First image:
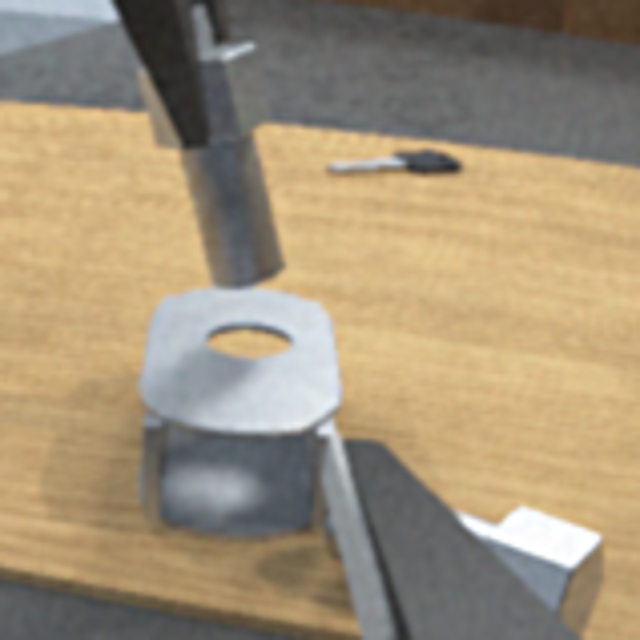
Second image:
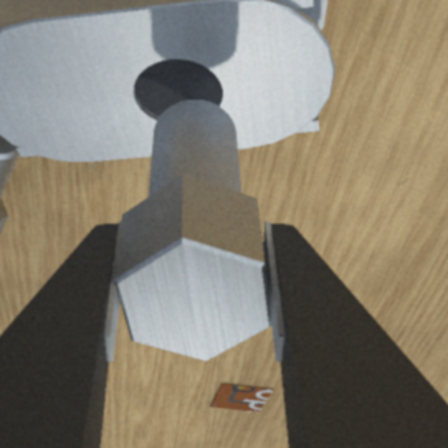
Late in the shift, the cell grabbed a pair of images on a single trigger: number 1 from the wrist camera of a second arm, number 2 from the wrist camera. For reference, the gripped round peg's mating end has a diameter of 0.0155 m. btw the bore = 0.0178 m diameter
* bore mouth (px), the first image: (249, 340)
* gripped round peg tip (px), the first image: (249, 278)
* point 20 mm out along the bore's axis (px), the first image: (253, 247)
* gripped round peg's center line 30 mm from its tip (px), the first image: (214, 136)
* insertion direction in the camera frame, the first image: [0.03, 0.89, 0.45]
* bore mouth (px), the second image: (178, 93)
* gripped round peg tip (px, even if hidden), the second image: (195, 134)
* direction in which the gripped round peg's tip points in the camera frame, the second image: [0.00, -0.61, 0.79]
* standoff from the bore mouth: 12.0 mm
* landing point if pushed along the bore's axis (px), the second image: (196, 90)
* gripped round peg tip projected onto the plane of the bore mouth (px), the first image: (247, 332)

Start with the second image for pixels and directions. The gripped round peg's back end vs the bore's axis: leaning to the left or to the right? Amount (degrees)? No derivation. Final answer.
right, 1°

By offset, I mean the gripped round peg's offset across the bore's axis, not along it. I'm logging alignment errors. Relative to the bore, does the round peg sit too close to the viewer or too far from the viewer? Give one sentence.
It sits too close to the viewer.

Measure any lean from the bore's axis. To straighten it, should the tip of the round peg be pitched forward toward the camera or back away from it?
The tip should be pitched forward toward the camera.

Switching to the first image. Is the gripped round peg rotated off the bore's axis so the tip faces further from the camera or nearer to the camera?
nearer
